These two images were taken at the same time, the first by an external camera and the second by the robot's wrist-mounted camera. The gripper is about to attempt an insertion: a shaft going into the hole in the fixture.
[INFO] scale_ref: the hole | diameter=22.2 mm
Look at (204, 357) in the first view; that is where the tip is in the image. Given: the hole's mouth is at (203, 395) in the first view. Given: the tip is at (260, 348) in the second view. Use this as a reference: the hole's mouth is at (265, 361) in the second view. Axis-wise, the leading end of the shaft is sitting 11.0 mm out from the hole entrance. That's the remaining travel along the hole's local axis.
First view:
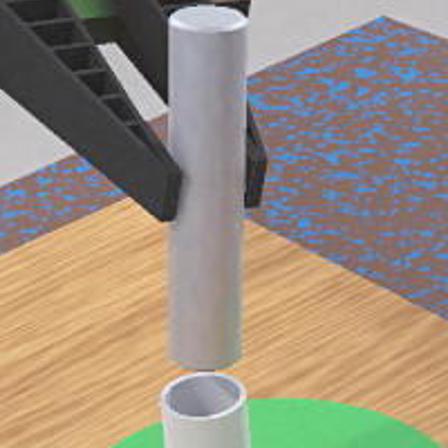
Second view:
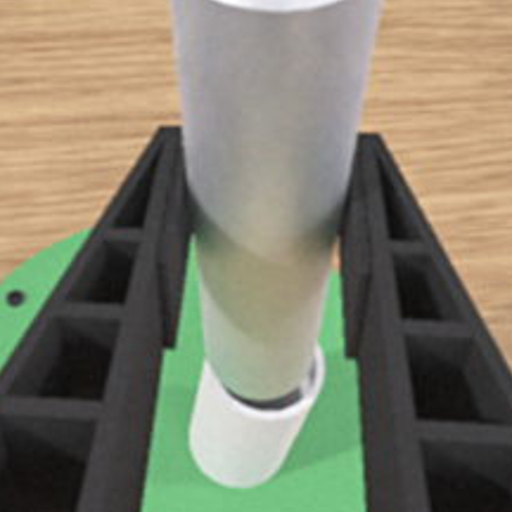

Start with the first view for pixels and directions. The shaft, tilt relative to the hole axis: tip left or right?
Left
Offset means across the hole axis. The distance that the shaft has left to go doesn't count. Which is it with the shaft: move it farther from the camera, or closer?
Move it closer to the camera, 3 mm.
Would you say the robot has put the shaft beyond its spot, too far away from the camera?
Yes
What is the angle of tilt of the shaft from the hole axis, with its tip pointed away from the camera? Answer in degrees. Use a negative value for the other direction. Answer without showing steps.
-6
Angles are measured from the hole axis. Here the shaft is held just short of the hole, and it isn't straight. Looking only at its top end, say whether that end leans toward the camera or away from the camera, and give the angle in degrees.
Away from the camera, 6°
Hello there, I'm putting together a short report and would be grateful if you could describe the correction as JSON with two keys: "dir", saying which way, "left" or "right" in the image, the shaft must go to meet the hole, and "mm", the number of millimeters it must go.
{"dir": "left", "mm": 2}
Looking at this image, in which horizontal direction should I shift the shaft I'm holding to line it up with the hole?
To the left.
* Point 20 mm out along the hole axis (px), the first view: (197, 338)
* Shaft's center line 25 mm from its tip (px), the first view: (205, 279)
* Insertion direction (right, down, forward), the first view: [0.05, 0.86, 0.50]
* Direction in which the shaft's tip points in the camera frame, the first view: [-0.04, 0.92, 0.40]
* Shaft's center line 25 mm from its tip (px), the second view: (262, 293)
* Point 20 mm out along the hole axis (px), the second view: (281, 317)
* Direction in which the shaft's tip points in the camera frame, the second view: [0.03, 0.57, 0.82]
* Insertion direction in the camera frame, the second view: [-0.11, 0.62, 0.78]
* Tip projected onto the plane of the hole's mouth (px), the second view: (252, 371)
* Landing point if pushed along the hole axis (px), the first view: (207, 388)
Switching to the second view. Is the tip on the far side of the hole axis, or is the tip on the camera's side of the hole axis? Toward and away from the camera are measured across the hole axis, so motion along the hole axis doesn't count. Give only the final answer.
Camera's side
